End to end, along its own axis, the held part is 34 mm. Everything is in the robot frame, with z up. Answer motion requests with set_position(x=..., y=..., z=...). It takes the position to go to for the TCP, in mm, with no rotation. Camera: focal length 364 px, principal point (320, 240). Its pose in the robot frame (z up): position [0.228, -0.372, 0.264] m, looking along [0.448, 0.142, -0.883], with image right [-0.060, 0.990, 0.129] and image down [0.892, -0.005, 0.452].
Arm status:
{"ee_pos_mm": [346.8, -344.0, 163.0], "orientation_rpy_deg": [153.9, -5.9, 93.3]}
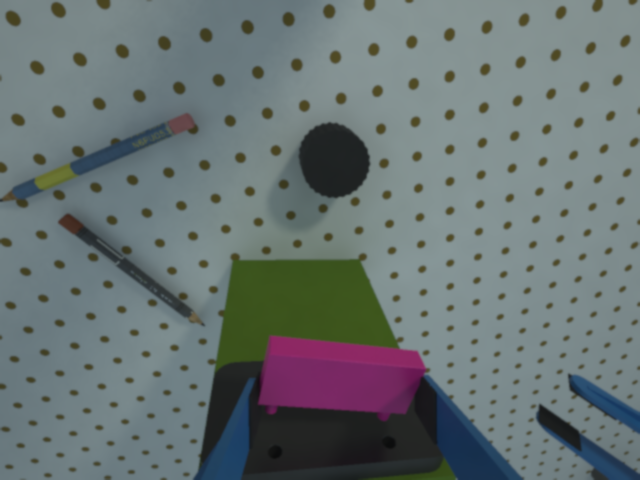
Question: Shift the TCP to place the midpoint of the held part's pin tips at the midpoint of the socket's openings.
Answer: set_position(x=358.8, y=-341.8, z=169.3)
